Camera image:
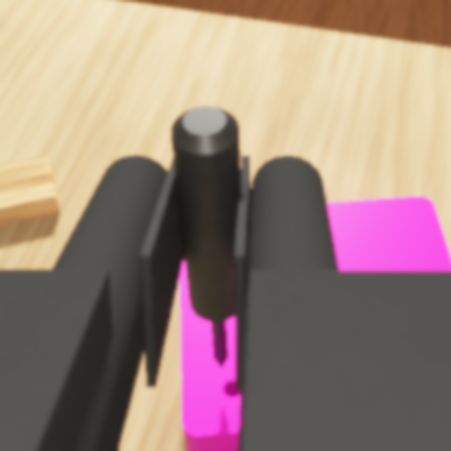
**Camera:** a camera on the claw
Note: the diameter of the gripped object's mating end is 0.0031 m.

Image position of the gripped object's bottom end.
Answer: (221, 367)
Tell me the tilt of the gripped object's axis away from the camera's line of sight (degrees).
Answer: 30°
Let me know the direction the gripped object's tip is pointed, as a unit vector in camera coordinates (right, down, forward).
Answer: [-0.01, 0.74, 0.68]
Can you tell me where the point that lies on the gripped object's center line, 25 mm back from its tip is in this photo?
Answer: (216, 299)
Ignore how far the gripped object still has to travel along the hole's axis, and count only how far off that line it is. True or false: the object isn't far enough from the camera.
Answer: False
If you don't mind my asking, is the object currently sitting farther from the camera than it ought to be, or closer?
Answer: farther
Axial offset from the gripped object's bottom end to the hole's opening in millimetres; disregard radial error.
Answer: 4.6 mm
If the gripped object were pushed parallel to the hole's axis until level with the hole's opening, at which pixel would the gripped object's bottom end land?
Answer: (222, 378)
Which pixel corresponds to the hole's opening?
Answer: (232, 388)
